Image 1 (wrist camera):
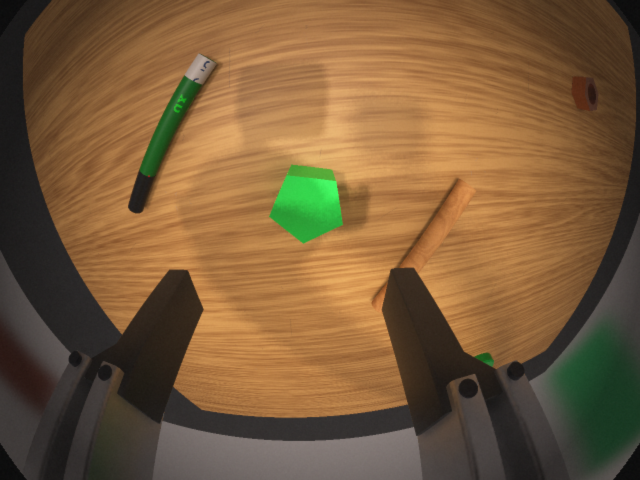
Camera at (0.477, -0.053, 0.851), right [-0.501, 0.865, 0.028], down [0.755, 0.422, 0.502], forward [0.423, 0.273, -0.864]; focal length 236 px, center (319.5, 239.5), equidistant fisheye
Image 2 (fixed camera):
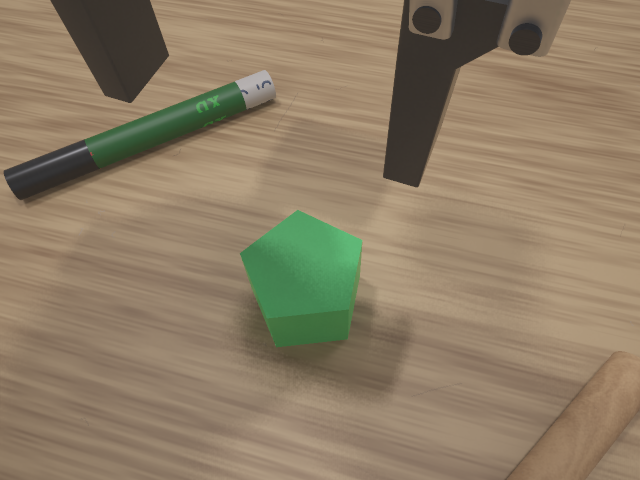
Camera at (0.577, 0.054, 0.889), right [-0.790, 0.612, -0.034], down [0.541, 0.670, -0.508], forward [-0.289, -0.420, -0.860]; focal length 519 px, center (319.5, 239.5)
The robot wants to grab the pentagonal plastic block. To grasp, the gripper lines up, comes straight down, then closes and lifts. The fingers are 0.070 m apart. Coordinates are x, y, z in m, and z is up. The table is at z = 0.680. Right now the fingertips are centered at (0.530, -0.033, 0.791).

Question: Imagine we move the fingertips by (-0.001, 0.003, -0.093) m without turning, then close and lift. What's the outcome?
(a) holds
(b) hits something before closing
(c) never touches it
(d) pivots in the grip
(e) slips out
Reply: a

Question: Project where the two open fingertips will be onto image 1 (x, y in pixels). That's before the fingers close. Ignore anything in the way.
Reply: (254, 202) and (354, 200)

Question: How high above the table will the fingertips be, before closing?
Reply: 0.018 m

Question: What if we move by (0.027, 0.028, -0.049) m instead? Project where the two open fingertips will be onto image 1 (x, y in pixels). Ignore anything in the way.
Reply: (259, 284) and (372, 282)

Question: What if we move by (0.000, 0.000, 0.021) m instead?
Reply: (174, 334) and (401, 338)
